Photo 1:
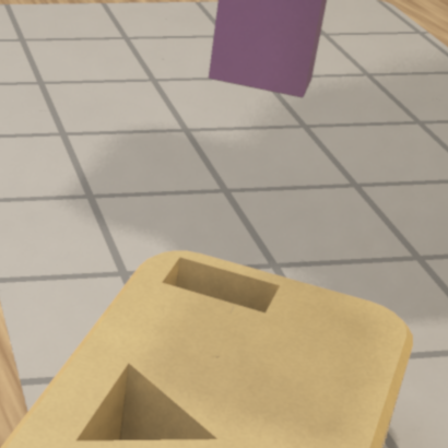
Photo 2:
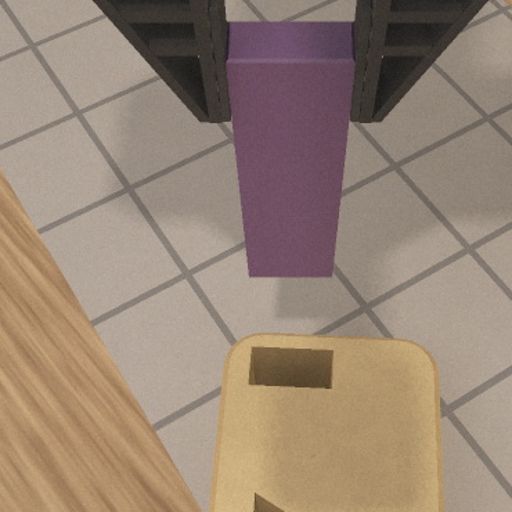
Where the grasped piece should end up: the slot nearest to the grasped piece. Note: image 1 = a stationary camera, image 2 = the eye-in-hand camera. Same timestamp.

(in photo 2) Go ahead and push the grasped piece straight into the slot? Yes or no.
No. Tilt the grasped piece's rear end 6° to the far side, pivoting on its leading end. Roll it 3° clockwise, as seen from its rear end. Move the grasped piece 3.9 mm to the near side. Then slide it straight in.
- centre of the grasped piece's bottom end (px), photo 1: (259, 80)
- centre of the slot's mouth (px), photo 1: (221, 284)
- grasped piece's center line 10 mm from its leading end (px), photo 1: (267, 31)
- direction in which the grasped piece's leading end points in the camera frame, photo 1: [-0.01, 0.79, 0.61]
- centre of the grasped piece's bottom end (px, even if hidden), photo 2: (290, 262)
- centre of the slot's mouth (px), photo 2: (291, 367)
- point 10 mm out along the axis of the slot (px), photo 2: (291, 349)
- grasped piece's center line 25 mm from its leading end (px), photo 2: (290, 201)
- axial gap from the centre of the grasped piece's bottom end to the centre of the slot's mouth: 43.6 mm
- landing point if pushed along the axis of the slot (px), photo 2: (291, 353)
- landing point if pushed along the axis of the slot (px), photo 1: (226, 274)
